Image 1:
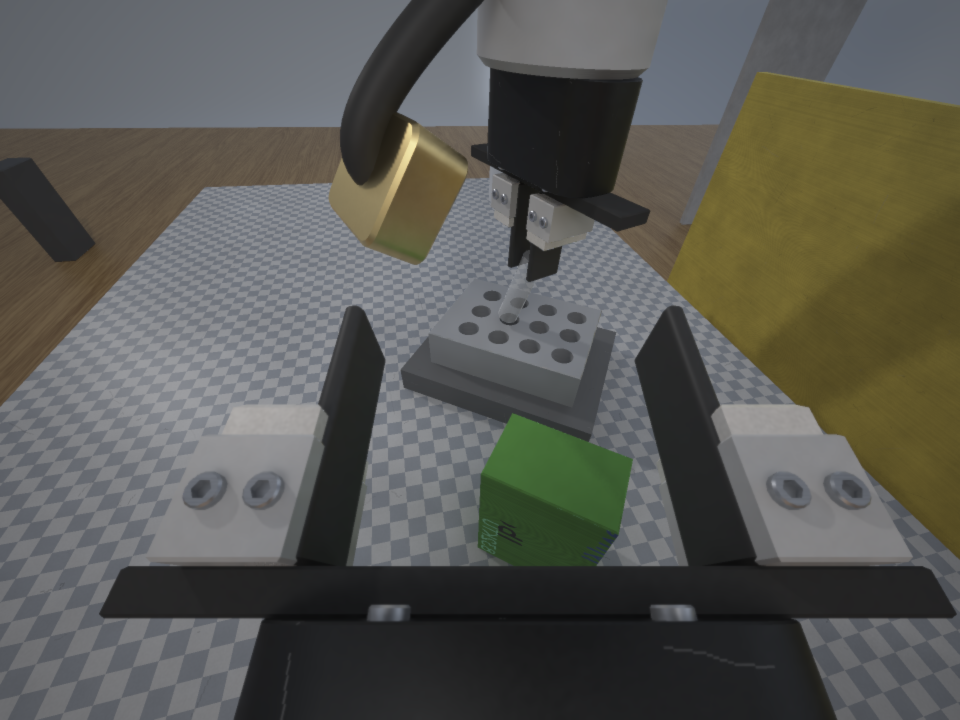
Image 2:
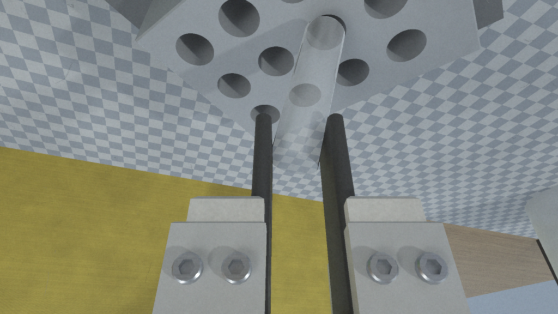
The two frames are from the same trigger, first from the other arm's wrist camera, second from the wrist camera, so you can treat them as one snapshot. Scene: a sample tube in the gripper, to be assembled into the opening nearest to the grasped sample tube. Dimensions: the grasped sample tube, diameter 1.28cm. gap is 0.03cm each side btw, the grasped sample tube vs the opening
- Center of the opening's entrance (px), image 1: (509, 319)
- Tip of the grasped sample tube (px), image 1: (507, 316)
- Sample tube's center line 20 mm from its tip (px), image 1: (517, 293)
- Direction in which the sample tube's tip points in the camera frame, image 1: [-0.29, 0.61, 0.74]
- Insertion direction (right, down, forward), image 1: [-0.04, 0.72, 0.69]
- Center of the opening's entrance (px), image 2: (326, 33)
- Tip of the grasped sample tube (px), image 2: (325, 31)
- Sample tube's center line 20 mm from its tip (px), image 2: (313, 79)
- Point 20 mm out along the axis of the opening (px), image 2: (331, 73)
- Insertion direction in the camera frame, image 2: [0.00, -0.83, 0.56]
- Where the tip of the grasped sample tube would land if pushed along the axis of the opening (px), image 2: (324, 24)
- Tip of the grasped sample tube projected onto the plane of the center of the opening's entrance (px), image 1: (506, 321)

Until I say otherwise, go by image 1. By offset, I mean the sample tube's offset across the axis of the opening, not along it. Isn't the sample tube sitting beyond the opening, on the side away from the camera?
No

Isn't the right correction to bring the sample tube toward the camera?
No

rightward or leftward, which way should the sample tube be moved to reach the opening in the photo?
rightward

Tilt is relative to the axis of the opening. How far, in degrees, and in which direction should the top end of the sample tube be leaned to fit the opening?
15.2° to the left

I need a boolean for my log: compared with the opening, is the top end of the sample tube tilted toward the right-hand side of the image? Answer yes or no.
yes
